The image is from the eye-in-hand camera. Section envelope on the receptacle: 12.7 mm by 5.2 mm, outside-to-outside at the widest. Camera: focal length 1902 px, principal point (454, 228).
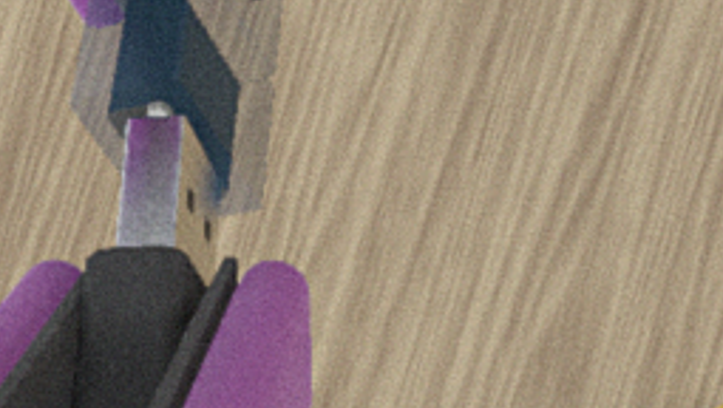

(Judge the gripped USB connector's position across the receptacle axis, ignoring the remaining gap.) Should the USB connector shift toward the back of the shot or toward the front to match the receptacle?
Toward the back
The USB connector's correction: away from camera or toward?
Away from the camera.
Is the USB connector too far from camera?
No
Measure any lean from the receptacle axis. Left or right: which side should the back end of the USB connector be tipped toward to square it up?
Left
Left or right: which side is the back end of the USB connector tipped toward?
Right
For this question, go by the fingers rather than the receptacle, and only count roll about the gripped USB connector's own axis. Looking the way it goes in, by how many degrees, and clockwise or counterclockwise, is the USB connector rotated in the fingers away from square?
It's rotated 6° counterclockwise away from square.
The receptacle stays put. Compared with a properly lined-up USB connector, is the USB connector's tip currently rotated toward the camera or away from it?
The tip is rotated 12° toward the camera.
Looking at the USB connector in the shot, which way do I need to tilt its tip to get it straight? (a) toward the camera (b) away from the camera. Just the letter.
b
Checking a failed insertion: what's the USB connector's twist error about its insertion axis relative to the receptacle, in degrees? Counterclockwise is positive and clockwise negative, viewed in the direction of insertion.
-11°
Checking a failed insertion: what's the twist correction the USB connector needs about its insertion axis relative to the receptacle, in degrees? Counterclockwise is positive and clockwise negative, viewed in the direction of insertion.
11°
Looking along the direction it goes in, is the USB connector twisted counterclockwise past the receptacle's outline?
No.
